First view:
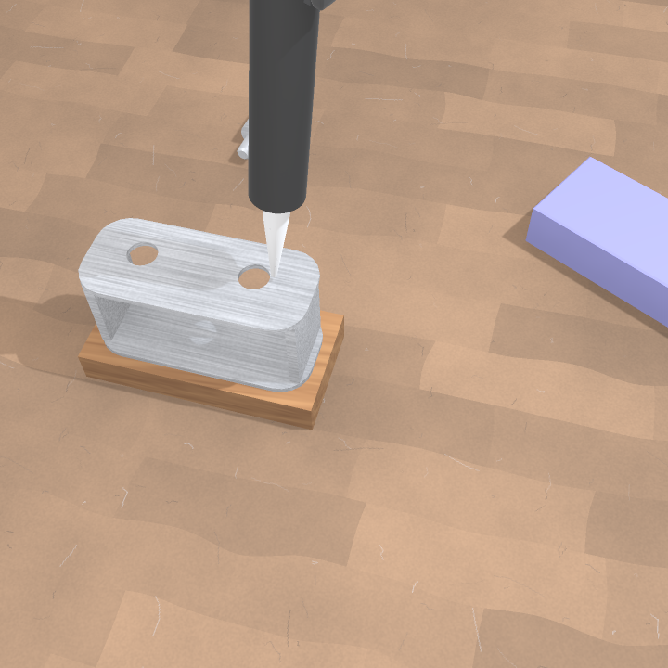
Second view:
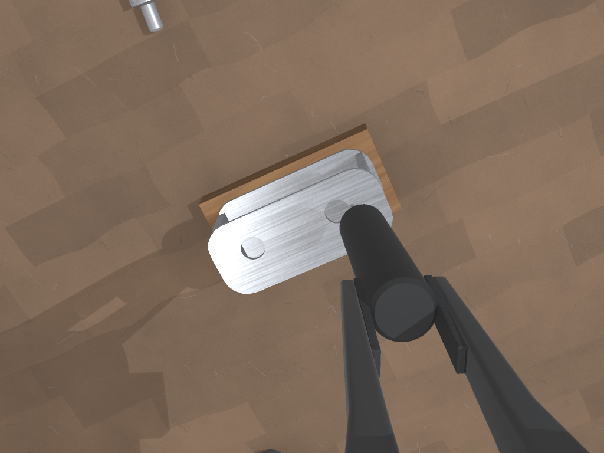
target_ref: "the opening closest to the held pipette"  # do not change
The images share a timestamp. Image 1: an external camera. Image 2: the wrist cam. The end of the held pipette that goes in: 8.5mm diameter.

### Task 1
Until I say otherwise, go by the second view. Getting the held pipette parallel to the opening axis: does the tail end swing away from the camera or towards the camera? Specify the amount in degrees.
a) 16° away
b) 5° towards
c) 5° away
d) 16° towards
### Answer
c
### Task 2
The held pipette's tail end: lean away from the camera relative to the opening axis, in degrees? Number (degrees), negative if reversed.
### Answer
-5
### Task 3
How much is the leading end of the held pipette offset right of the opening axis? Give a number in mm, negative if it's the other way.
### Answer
5.8
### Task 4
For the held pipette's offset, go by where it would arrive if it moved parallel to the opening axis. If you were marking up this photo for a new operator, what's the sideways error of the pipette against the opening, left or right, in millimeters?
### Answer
Right, 5.8 mm
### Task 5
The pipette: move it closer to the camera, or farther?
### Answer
Farther
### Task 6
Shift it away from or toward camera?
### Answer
Away
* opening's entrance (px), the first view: (254, 276)
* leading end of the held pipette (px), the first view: (273, 275)
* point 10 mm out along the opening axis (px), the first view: (250, 253)
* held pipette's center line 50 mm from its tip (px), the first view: (279, 131)
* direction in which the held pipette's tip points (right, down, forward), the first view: [-0.08, 0.63, 0.77]
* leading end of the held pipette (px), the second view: (352, 206)
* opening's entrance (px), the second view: (337, 211)
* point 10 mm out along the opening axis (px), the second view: (338, 220)
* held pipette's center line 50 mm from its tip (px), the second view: (370, 243)
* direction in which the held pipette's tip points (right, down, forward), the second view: [-0.03, -0.25, 0.97]
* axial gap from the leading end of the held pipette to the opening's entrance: 2.2 mm
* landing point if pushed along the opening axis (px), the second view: (352, 204)
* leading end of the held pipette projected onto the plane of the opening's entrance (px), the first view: (274, 280)
